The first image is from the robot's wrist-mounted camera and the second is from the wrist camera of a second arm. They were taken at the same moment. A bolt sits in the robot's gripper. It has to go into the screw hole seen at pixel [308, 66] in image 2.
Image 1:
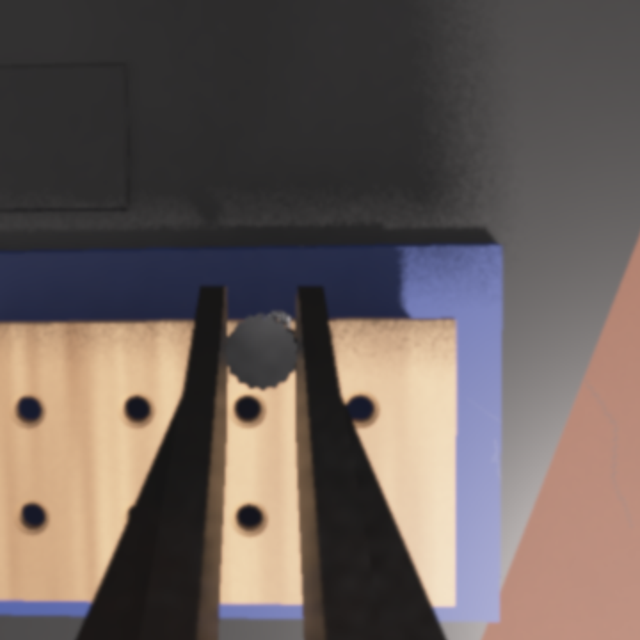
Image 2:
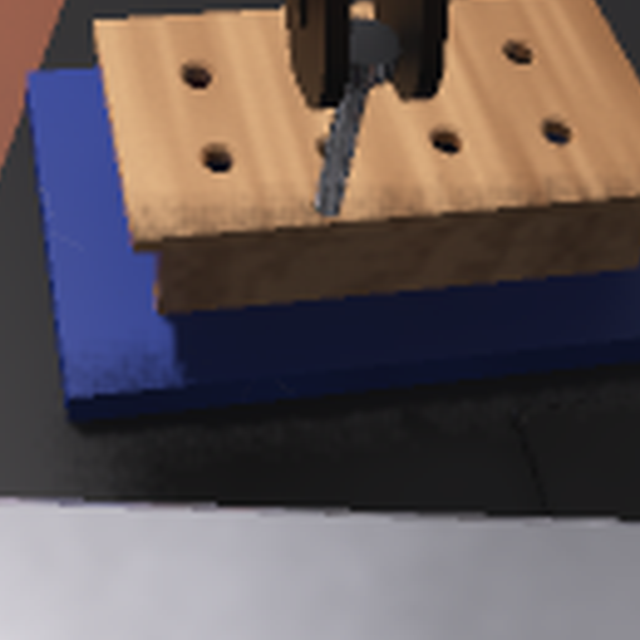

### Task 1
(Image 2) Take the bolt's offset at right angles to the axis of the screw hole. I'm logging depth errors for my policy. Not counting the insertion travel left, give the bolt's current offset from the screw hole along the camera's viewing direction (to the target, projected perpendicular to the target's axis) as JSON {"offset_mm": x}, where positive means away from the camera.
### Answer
{"offset_mm": -23.4}
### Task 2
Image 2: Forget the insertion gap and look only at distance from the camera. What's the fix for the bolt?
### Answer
Move it away from the camera.
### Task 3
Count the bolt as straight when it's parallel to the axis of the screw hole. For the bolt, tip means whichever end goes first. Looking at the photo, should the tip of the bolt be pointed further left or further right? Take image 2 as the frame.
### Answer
It should be pointed further right.
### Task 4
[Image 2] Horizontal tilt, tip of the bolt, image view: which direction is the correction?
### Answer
Right
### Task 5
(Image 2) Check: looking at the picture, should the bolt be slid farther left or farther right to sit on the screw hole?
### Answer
Farther left
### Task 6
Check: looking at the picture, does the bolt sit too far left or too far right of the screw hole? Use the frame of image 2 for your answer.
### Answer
Too far right
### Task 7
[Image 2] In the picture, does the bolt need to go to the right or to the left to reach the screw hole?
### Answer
It needs to go to the left.
